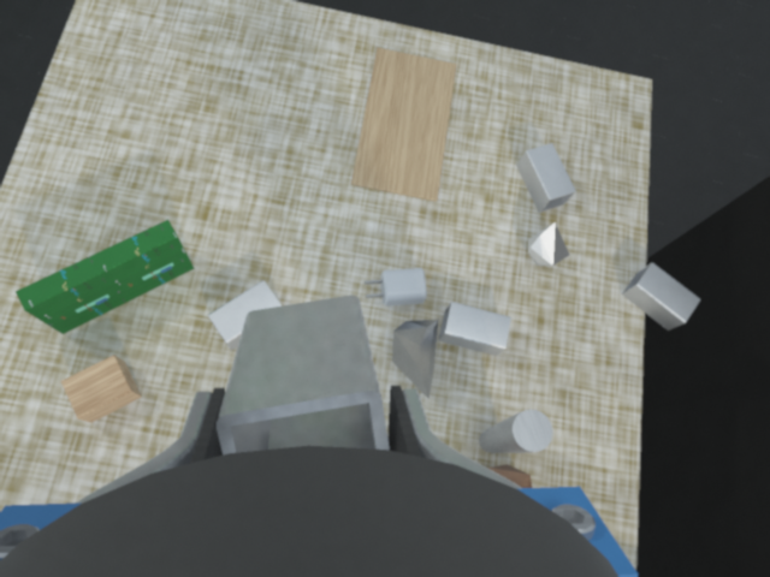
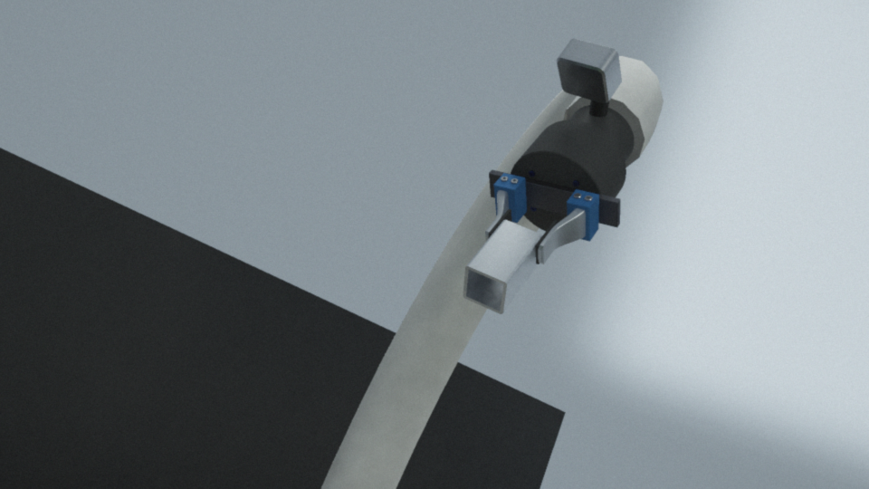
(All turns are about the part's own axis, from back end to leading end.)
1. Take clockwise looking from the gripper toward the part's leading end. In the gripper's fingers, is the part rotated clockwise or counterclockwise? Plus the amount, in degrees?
counterclockwise, 10 deg

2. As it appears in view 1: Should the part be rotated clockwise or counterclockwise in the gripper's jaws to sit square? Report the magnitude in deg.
clockwise, 10 deg
